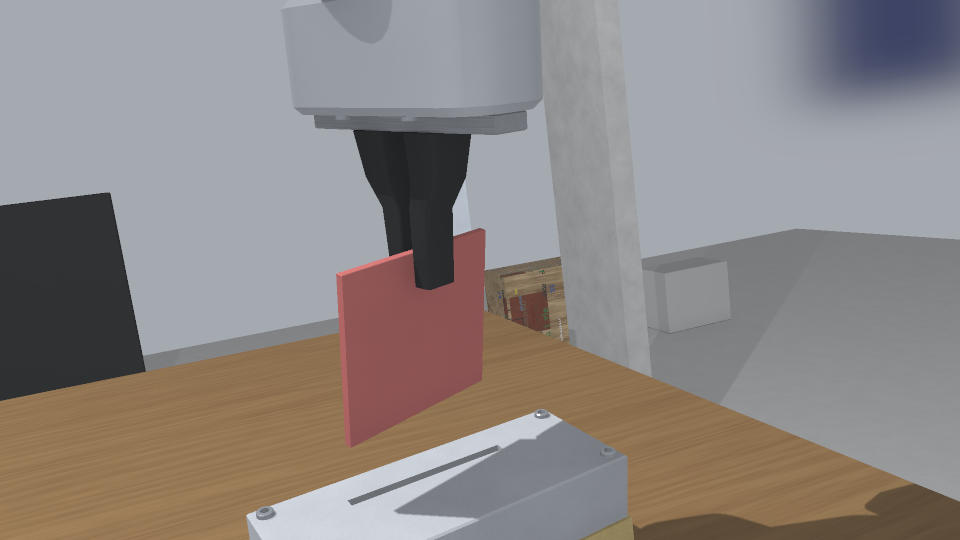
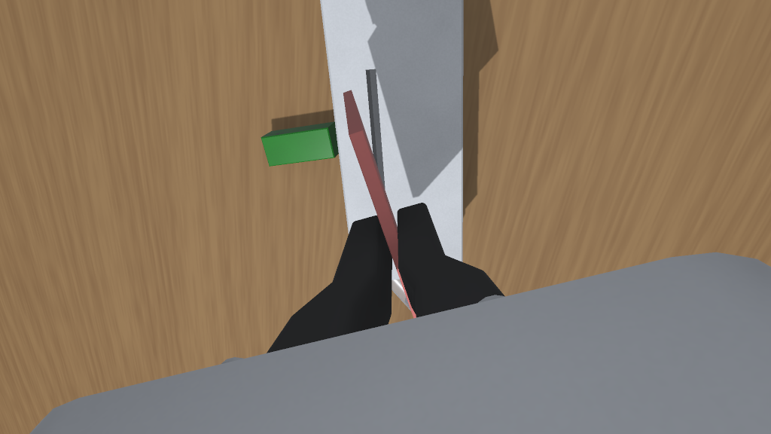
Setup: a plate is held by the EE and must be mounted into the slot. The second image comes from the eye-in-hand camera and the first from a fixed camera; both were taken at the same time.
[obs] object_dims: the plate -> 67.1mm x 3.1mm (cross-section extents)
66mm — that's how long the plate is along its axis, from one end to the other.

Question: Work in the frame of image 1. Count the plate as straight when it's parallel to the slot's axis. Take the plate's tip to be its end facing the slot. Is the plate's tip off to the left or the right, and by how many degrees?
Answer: The left, 3°
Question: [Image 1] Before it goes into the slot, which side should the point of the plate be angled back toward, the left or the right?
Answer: It should be angled back toward the right.
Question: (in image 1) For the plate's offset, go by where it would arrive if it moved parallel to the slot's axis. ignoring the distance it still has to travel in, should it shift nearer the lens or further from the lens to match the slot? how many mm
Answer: further from the lens, 1.7 mm
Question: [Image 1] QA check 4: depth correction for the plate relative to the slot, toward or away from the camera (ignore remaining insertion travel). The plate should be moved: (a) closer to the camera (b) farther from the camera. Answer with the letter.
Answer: b
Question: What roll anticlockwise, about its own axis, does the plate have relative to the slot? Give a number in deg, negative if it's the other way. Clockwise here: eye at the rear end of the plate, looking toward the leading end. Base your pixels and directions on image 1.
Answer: 13
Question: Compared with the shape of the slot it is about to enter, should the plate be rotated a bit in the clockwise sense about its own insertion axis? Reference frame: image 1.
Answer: Yes
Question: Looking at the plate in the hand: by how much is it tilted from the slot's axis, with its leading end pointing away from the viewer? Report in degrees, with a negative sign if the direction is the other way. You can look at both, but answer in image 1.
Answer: 7
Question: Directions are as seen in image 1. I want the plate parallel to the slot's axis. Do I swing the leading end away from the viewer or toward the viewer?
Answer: Toward
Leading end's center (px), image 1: (418, 410)
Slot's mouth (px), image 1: (429, 473)
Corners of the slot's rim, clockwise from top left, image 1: (347, 500), (497, 444), (503, 448), (351, 505)
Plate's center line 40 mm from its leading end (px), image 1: (417, 315)
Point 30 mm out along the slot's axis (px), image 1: (424, 403)
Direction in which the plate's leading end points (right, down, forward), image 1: [-0.02, 0.93, 0.37]
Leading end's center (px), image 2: (376, 177)
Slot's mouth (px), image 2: (377, 150)
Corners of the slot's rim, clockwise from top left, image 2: (365, 69), (375, 69), (387, 220), (378, 221)
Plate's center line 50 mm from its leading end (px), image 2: (393, 235)
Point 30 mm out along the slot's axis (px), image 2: (374, 172)
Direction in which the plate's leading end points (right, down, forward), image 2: [-0.11, -0.40, 0.91]
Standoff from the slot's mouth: 28.3 mm
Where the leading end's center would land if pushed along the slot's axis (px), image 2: (379, 156)
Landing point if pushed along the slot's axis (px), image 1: (424, 476)
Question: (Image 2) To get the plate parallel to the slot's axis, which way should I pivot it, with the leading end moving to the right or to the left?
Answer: Right
